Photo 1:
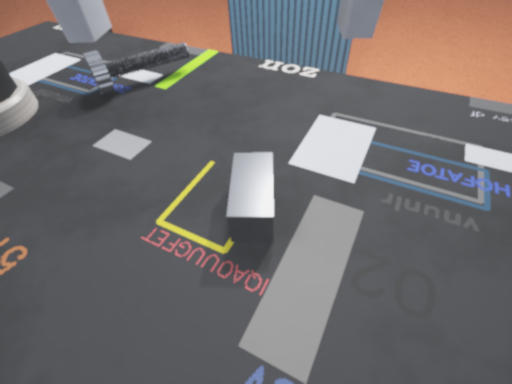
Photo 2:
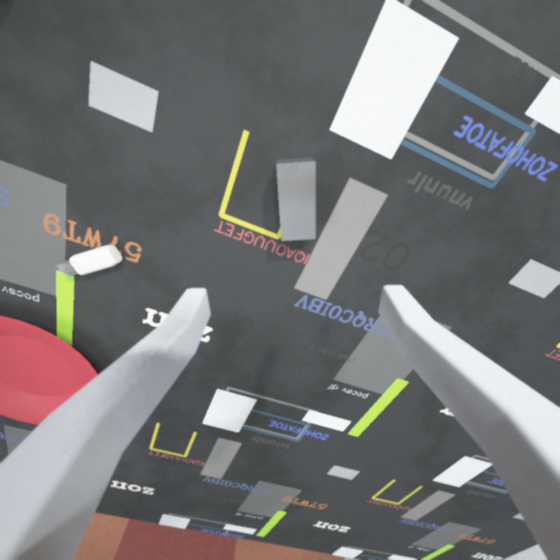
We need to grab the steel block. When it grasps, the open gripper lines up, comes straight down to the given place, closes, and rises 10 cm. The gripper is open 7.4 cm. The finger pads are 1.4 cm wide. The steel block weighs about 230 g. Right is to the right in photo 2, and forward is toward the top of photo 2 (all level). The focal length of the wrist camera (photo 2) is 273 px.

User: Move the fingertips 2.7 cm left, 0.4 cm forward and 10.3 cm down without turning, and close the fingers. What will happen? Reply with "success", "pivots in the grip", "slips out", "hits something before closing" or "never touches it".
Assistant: hits something before closing

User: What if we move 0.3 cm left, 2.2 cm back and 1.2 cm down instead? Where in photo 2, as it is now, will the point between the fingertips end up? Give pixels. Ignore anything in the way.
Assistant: (285, 324)

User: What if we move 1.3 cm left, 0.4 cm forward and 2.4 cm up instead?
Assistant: (257, 331)
